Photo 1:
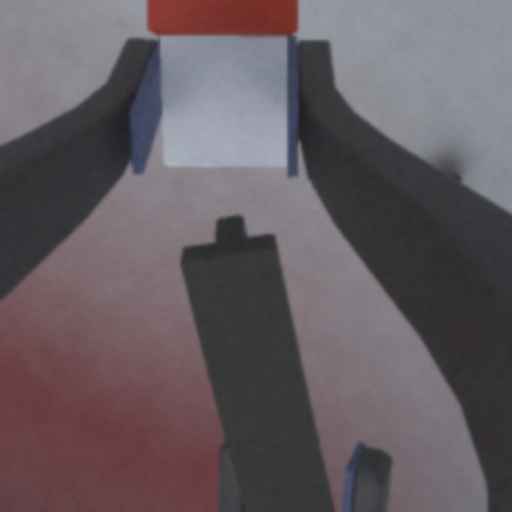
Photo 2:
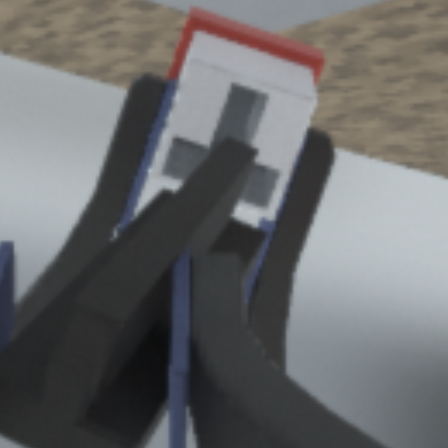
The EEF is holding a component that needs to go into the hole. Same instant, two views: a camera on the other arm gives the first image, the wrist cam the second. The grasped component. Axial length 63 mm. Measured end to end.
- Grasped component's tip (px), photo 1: (228, 232)
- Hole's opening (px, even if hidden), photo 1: (229, 147)
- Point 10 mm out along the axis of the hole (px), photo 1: (230, 211)
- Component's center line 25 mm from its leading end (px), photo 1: (260, 375)
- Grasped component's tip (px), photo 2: (223, 192)
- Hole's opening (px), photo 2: (232, 140)
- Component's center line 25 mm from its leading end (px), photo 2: (176, 251)
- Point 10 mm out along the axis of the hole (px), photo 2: (231, 162)
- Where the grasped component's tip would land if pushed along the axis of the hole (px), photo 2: (225, 164)
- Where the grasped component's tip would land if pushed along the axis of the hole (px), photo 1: (226, 155)
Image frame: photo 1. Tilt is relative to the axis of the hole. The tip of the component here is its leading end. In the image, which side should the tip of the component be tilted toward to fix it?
Right
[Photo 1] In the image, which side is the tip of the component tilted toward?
Left
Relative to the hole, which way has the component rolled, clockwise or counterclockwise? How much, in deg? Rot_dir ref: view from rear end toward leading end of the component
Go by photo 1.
2° clockwise
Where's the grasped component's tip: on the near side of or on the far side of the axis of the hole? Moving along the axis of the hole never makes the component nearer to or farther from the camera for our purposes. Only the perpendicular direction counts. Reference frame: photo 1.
Near side
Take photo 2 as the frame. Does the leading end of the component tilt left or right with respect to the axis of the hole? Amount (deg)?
10° right
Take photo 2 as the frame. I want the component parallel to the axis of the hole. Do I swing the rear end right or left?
Right
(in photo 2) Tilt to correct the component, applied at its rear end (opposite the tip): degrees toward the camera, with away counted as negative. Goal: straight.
-3°
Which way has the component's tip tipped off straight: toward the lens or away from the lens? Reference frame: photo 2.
Away from the lens, by 3°.
